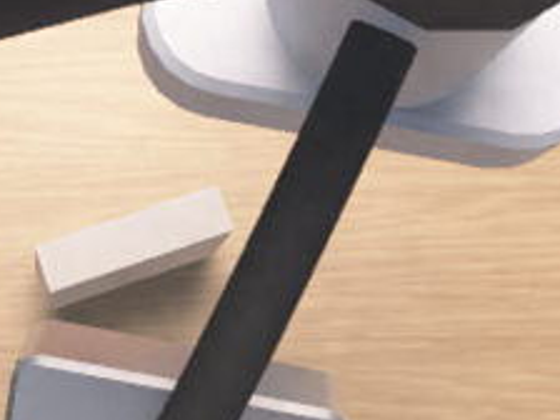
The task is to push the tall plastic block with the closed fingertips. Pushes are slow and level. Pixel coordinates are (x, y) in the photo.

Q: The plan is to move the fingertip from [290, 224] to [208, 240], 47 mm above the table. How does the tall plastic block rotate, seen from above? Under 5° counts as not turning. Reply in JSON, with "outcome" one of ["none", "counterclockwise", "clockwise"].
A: {"outcome": "none"}
